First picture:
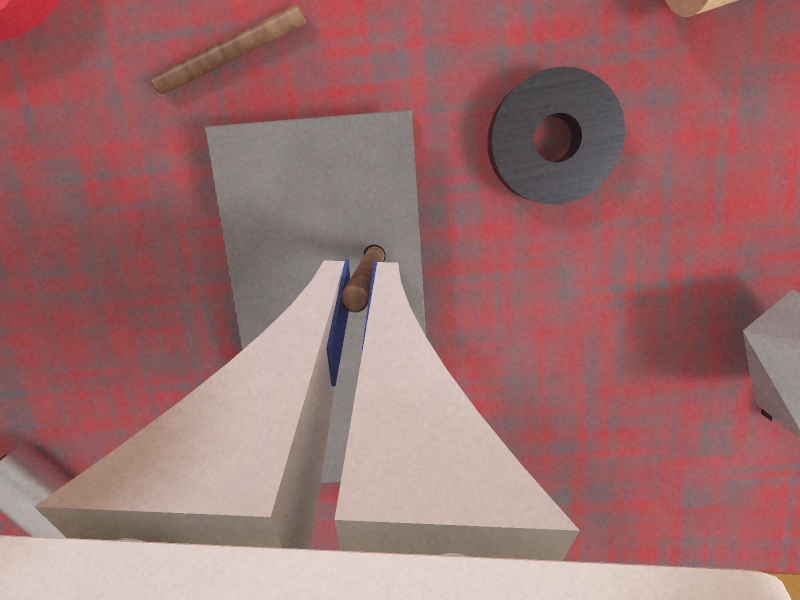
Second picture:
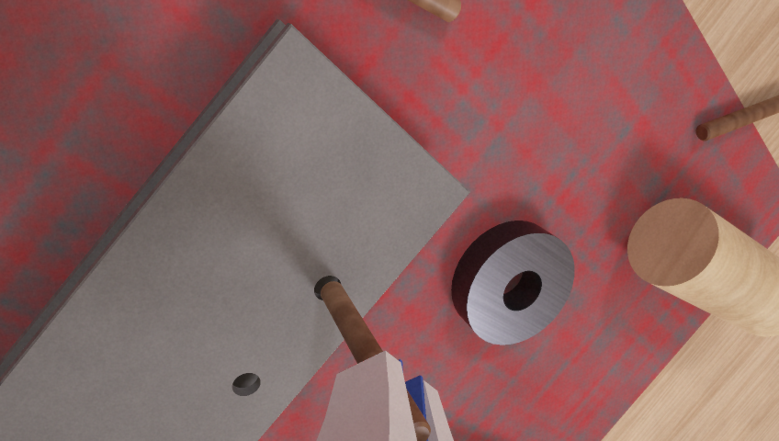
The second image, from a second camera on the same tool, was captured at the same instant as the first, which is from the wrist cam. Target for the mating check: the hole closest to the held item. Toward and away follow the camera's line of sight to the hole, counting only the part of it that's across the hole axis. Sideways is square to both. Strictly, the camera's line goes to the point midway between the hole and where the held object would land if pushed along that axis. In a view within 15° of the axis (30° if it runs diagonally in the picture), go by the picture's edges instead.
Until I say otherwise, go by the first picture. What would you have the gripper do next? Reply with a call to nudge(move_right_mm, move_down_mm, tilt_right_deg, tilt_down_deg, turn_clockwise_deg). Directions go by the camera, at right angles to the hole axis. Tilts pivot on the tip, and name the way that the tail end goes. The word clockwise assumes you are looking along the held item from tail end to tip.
nudge(-0.4, 0.3, 0, 0, 0)
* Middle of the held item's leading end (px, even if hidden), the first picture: [375, 255]
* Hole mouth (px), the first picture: [374, 255]
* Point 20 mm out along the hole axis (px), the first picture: [368, 268]
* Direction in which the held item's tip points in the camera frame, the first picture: [0.03, -0.26, 0.97]
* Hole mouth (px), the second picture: [327, 288]
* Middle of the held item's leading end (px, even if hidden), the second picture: [331, 290]
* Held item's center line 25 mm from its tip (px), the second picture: [365, 348]
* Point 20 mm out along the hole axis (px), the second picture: [353, 332]
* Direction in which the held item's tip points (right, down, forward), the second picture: [-0.37, -0.38, 0.85]
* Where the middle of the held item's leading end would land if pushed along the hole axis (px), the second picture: [329, 288]
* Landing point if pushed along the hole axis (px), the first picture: [375, 254]
